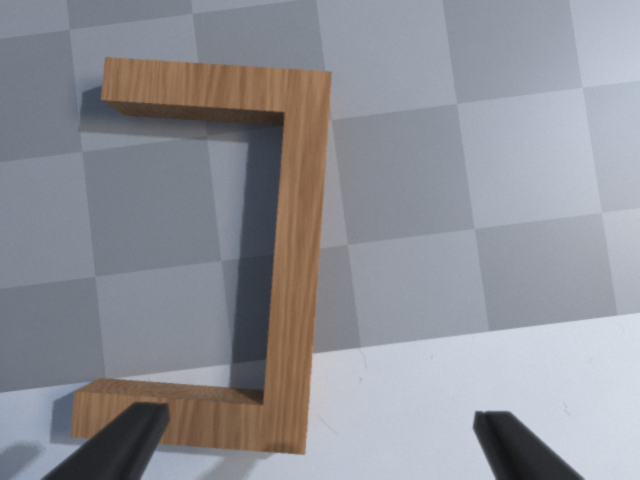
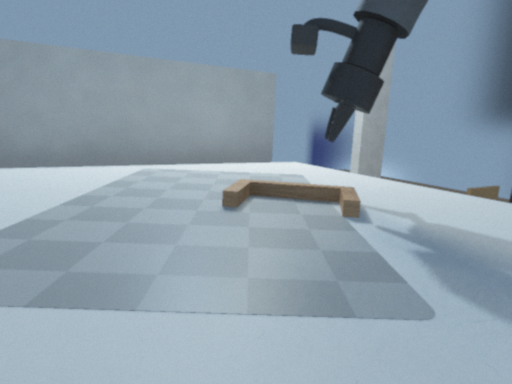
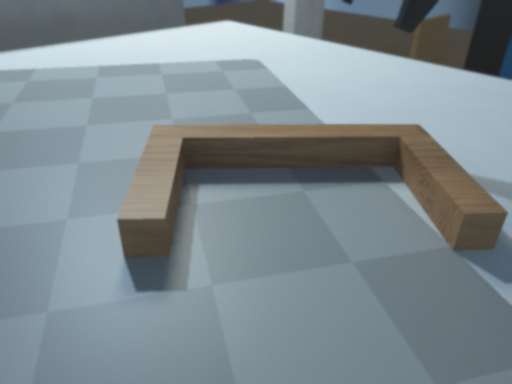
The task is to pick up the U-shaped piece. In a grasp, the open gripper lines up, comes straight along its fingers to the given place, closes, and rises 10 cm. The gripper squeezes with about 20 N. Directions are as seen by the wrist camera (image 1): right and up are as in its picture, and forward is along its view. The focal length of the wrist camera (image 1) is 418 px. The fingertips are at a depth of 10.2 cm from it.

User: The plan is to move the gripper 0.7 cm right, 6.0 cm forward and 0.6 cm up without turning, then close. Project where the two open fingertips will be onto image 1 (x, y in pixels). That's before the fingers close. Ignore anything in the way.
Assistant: [243, 332] and [434, 337]

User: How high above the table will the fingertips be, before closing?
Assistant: 1.5 cm

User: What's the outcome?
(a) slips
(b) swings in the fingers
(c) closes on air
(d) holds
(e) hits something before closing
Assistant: d
